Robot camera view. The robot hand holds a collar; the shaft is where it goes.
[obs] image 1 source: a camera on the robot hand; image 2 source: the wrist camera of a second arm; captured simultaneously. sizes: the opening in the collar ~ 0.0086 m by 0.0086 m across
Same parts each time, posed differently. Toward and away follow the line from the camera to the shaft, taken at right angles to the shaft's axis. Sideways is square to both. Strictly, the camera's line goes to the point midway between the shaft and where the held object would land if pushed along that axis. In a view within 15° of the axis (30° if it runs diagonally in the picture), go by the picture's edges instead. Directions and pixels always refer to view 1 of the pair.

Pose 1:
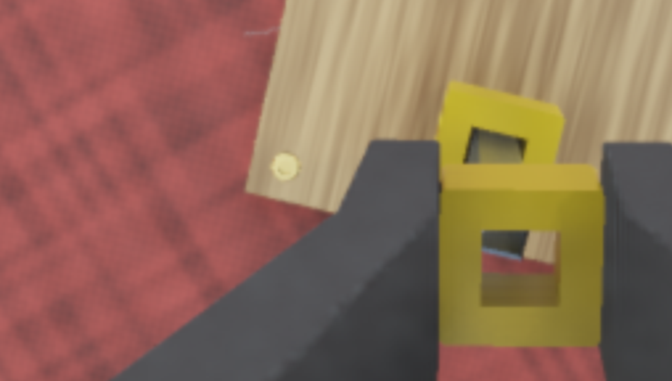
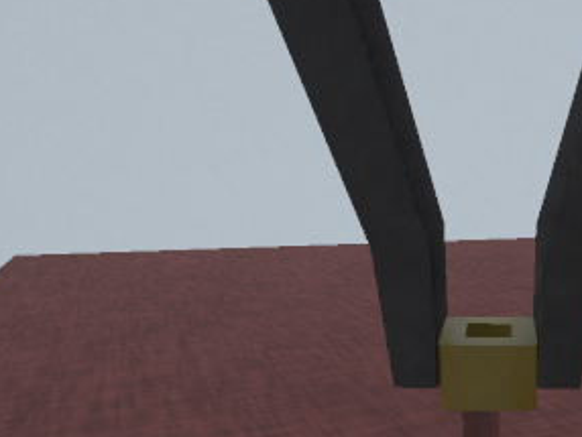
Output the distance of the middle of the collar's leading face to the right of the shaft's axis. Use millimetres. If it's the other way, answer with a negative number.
2

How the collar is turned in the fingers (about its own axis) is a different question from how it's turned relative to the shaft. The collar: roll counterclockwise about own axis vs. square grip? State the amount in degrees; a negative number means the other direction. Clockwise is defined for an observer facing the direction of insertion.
0

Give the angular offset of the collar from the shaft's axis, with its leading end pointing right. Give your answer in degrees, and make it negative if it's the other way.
1

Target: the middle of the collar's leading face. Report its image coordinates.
(517, 237)

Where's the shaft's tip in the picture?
(503, 231)

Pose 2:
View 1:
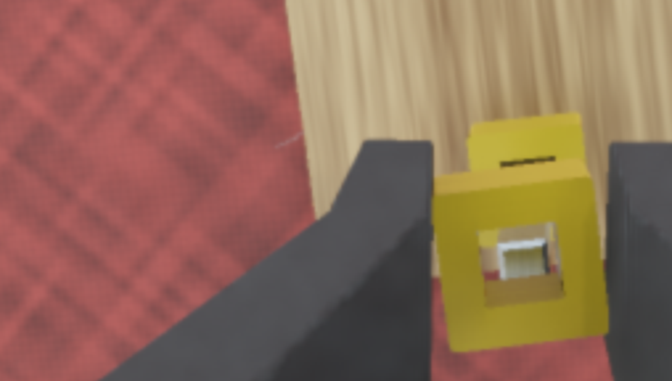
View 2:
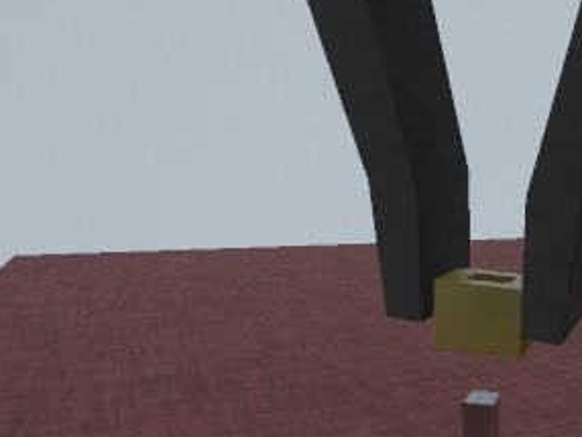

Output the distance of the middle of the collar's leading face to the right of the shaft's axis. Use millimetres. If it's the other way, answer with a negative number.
-1

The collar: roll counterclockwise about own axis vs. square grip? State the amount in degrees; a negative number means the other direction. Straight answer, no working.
8

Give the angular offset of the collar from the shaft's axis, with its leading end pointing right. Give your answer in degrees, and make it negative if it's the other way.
-3

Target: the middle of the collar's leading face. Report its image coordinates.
(516, 240)

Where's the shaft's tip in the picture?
(524, 266)

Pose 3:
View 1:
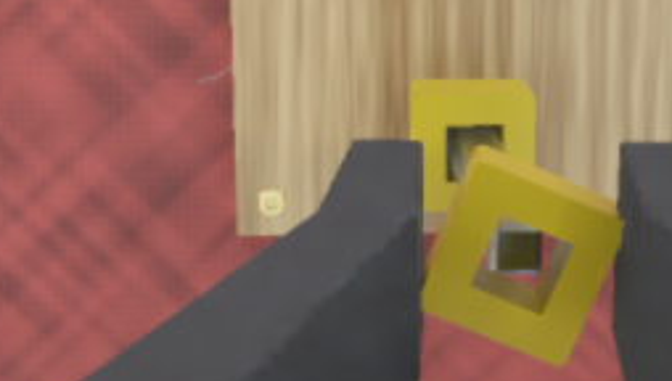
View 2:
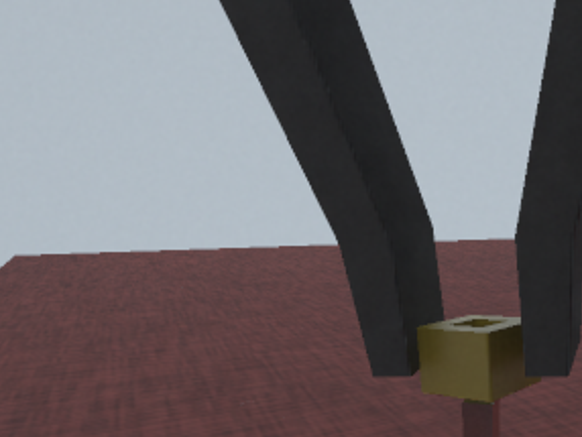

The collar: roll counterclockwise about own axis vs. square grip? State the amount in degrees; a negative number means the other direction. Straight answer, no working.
-23

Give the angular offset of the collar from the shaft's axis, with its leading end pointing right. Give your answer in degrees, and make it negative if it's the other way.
3

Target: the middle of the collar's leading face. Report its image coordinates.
(517, 241)

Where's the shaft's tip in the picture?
(516, 250)

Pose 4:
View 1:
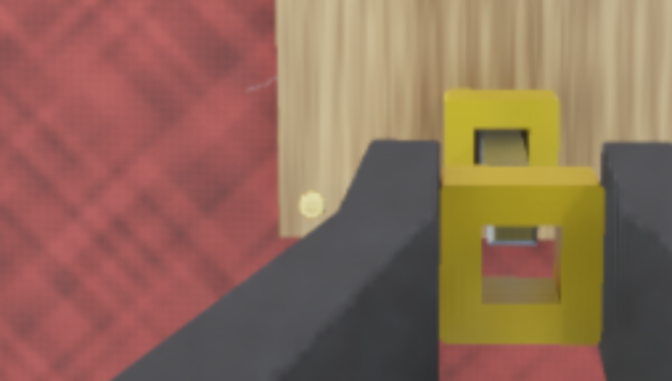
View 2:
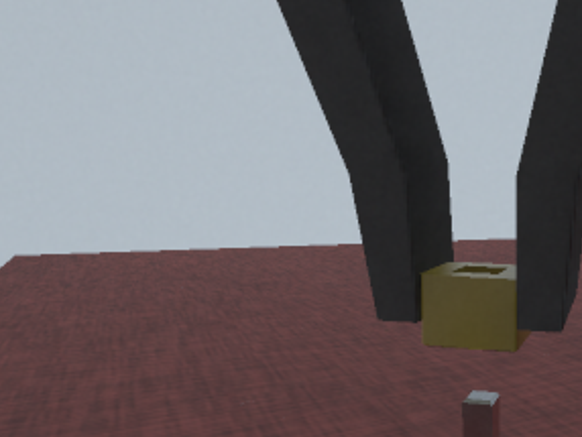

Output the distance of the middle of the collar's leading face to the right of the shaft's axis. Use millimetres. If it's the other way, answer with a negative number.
0

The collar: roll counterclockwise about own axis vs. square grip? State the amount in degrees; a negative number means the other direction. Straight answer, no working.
0

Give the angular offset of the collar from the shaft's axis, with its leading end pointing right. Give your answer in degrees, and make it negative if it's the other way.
0

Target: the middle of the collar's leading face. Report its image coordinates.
(516, 241)

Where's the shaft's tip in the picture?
(513, 221)

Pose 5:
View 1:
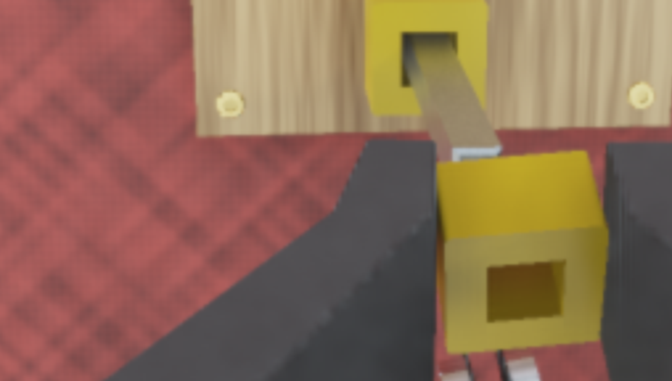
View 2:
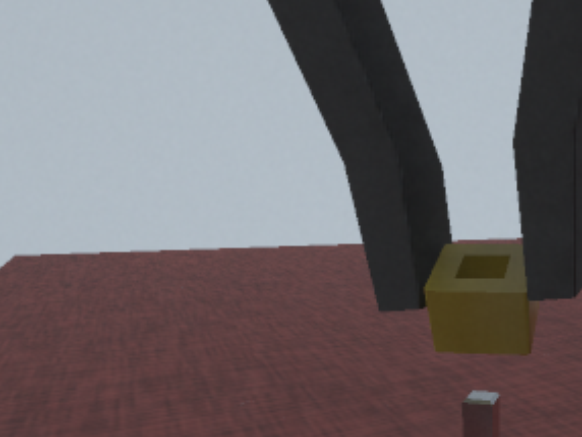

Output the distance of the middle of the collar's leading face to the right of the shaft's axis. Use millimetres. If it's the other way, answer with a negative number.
1

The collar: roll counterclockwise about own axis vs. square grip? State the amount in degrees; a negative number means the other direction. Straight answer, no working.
1

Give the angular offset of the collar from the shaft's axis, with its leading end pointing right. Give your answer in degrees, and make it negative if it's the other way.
8

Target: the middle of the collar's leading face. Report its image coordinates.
(509, 213)

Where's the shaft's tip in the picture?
(477, 173)

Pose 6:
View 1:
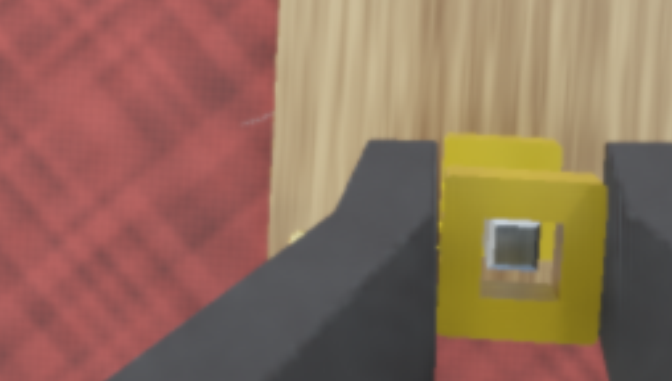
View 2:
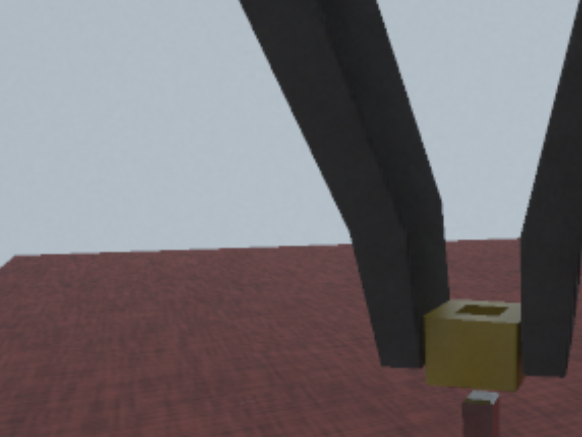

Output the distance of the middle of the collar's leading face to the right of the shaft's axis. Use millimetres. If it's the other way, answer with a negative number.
0

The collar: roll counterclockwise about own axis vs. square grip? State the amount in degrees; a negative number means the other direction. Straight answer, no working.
-3

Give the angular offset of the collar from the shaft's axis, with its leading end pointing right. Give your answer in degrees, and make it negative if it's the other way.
0

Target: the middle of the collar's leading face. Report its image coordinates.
(516, 245)

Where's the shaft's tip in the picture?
(514, 245)
